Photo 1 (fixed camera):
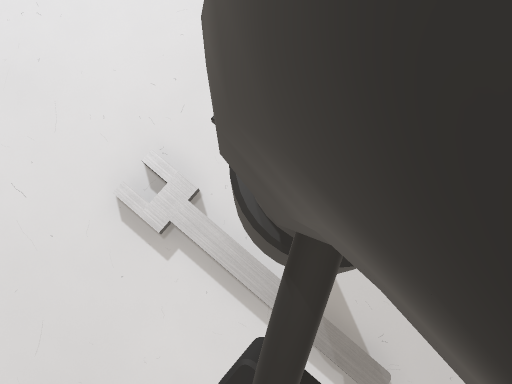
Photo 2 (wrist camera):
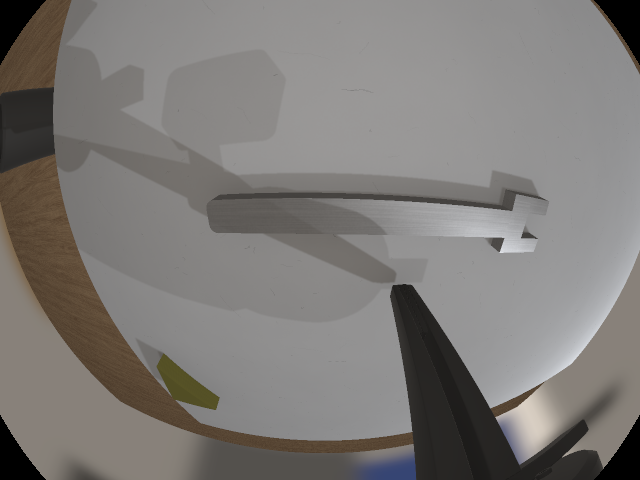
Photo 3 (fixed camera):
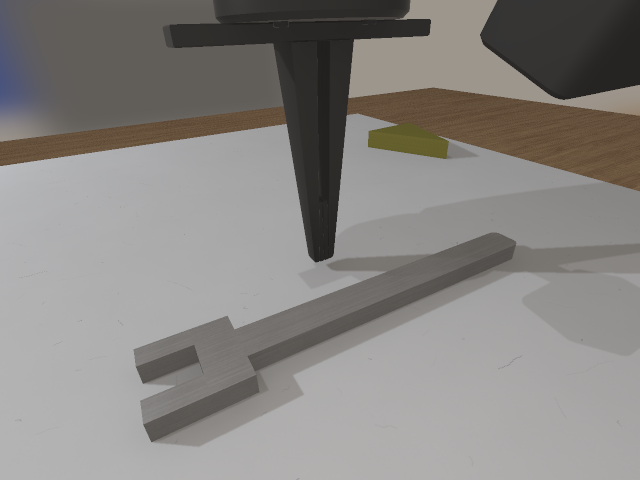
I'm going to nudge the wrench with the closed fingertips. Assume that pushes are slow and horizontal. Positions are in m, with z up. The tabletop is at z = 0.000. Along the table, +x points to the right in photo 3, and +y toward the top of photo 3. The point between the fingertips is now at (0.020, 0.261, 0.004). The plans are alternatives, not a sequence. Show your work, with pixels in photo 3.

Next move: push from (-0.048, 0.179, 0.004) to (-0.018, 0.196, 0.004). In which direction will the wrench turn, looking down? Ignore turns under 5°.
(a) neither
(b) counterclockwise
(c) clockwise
Center of mass: (349, 307)
Path: (94, 410) to (210, 363)
The line of the push goes through the center of mass.
That leaves almost no lever to turn it.
Answer: a

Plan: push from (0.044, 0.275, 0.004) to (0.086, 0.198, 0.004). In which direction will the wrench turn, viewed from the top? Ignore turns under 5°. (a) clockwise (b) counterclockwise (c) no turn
Center of mass: (349, 307)
Path: (365, 241) to (514, 351)
Looking along the push, its line passes 0.035 m left of the center of mass.
Pushing on the left turns it clockwise.
Answer: a
